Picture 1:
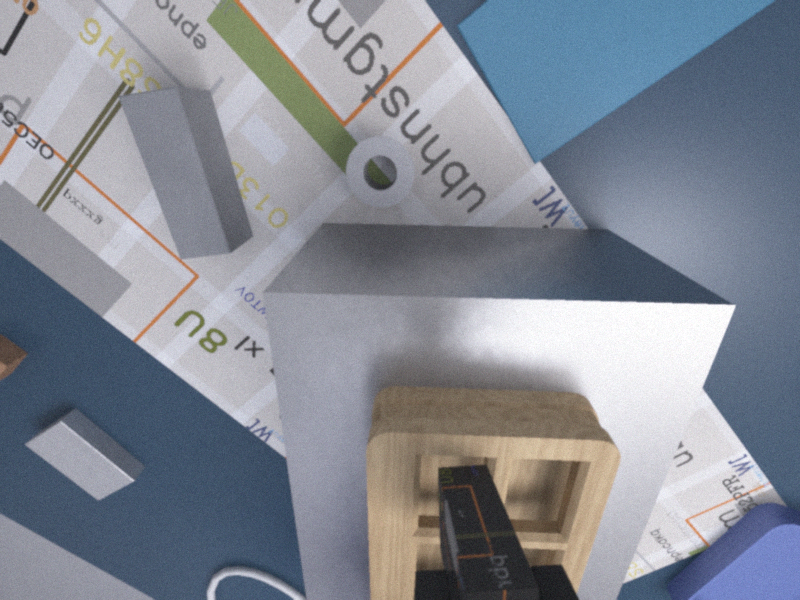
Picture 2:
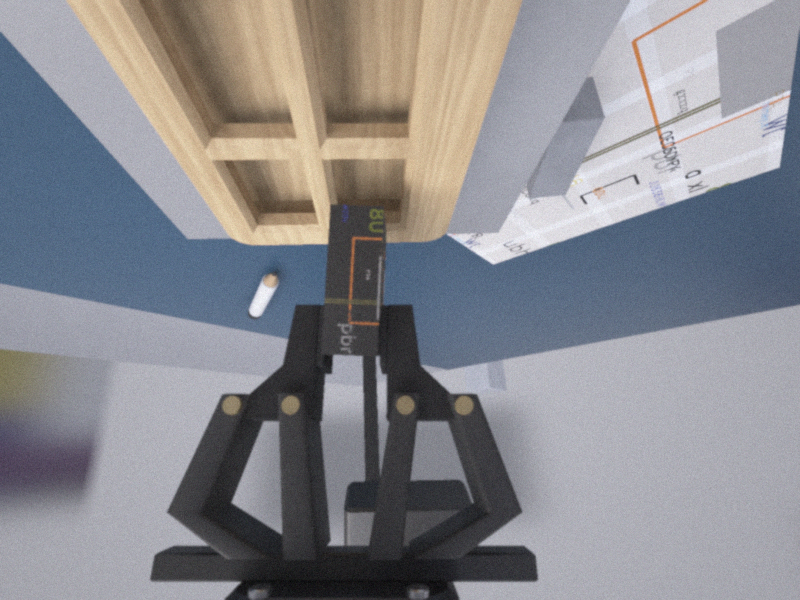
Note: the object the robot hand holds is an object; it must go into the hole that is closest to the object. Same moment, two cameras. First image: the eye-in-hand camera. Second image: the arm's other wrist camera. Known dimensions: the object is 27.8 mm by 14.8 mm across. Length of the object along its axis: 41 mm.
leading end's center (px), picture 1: (462, 506)
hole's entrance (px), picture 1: (451, 499)
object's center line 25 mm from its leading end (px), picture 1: (482, 578)
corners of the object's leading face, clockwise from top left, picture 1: (437, 467), (486, 464), (486, 543), (439, 547)
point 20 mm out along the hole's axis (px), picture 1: (457, 562)
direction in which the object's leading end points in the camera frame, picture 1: [-0.04, -0.20, 0.98]
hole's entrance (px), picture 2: (369, 200)
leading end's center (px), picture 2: (361, 221)
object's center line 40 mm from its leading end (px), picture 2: (355, 350)
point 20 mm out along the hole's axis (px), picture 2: (371, 259)
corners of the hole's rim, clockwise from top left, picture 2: (330, 164), (407, 163), (400, 228), (340, 229)
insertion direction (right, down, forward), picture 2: [-0.05, -0.94, 0.34]
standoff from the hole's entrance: 5.1 mm
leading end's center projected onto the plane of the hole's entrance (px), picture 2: (361, 206)
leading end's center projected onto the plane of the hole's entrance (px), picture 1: (461, 492)
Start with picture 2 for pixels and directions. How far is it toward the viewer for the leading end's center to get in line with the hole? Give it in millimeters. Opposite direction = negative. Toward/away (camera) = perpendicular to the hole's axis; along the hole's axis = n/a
3.5
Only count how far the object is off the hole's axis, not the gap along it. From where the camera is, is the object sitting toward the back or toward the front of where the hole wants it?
back
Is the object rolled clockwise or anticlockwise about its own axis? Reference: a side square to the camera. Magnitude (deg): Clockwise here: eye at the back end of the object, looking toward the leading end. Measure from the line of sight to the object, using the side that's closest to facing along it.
anticlockwise, 6°
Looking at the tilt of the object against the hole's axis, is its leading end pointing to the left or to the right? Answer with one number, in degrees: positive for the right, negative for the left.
4
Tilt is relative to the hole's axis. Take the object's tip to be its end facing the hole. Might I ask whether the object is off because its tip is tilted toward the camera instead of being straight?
Yes
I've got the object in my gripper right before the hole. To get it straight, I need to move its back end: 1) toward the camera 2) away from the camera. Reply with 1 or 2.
1
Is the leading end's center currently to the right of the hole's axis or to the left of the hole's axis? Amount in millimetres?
left, 2.7 mm
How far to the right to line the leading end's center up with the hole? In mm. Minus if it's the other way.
2.7
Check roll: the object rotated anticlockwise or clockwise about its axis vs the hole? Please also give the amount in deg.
anticlockwise, 3°
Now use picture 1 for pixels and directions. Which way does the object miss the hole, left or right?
right
